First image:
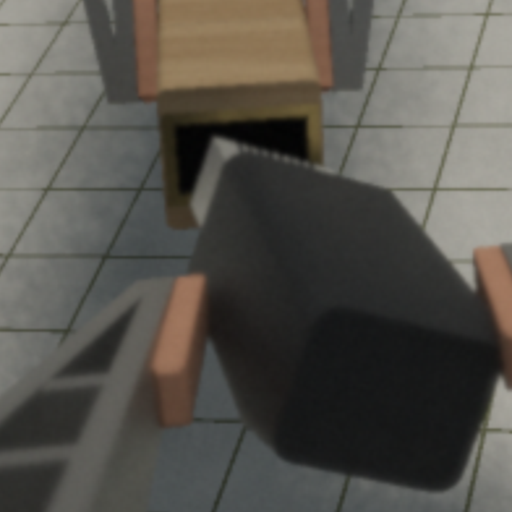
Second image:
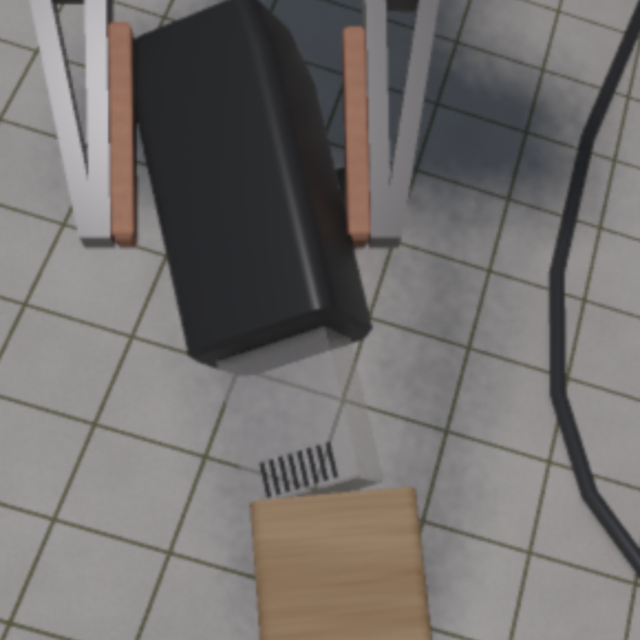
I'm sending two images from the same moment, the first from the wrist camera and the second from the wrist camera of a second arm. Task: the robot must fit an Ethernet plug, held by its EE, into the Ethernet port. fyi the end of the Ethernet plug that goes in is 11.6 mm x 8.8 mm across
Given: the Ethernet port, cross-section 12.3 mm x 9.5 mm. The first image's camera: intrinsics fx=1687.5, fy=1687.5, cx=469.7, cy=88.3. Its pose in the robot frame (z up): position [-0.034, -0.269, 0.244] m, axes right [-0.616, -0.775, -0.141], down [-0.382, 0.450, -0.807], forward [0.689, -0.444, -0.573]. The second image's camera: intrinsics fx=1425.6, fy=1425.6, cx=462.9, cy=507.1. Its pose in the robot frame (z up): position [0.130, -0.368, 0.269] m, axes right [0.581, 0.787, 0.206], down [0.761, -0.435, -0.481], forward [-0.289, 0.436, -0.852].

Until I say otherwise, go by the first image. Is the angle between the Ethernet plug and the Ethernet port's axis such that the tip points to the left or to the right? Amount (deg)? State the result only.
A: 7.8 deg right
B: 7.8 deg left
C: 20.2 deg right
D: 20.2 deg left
B

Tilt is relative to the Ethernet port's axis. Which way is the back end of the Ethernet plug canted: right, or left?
It's canted right.

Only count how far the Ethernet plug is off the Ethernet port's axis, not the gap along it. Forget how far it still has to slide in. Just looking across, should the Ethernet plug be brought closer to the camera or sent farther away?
closer

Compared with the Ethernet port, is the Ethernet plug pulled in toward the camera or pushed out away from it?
Pushed out

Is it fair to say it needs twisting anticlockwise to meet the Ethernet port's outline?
Yes

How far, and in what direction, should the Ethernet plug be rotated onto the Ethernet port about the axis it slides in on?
22.5 degrees counterclockwise

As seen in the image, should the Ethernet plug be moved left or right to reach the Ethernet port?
Left

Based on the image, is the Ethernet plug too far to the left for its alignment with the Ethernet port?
No

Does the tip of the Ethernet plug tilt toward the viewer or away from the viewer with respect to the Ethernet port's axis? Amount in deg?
away, 7.8 deg

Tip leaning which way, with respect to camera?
Away from the camera.
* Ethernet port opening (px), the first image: x=243, y=155
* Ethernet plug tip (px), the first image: x=261, y=186
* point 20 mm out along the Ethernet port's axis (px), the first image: x=253, y=258
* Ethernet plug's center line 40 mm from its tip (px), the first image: x=362, y=355
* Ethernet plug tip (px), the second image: x=317, y=495
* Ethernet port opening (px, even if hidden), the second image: x=335, y=516
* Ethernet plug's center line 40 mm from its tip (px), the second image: x=229, y=110
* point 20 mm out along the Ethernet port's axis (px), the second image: x=317, y=323
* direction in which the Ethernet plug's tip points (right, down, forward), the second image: [0.23, 0.96, -0.14]
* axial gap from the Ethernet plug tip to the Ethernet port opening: 2.9 mm
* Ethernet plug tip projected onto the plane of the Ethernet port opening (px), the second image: x=319, y=524
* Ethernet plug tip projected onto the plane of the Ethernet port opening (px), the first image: x=260, y=172
